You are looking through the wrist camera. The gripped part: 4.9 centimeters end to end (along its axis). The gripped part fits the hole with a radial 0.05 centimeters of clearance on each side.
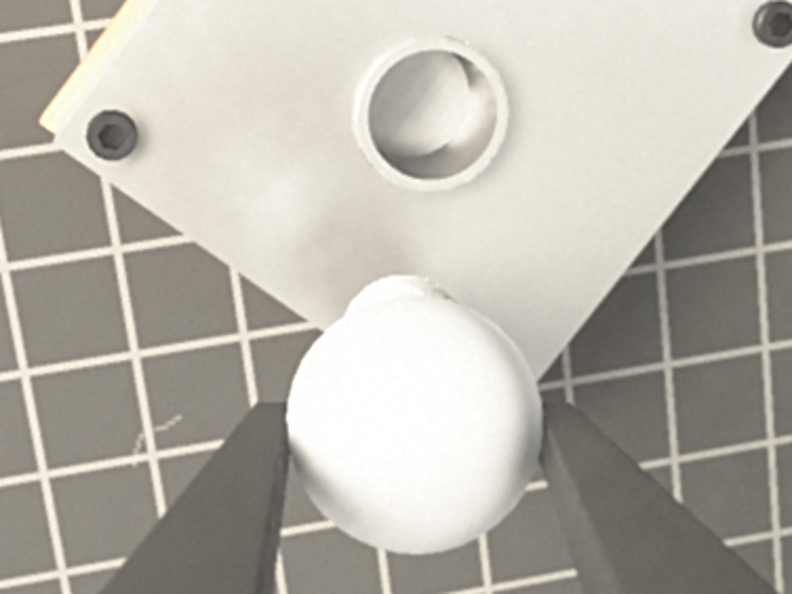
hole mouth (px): (432, 115)
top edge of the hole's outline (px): (433, 49)
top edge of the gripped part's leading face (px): (404, 278)
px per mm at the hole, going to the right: 7.2
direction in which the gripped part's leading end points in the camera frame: [0.00, -0.19, 0.98]
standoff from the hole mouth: 10.2 mm
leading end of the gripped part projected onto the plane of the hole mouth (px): (390, 312)
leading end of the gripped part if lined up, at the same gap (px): (449, 128)
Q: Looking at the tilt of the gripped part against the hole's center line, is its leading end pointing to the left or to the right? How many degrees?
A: right, 9 degrees
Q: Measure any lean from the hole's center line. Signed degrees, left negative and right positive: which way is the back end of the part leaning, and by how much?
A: -9°
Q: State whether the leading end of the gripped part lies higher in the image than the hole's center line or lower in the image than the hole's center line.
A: lower
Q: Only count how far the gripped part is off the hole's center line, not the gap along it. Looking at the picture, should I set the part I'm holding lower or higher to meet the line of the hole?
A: higher
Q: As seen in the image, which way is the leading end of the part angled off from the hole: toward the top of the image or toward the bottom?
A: bottom
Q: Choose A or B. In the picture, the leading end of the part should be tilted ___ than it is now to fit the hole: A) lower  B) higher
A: B
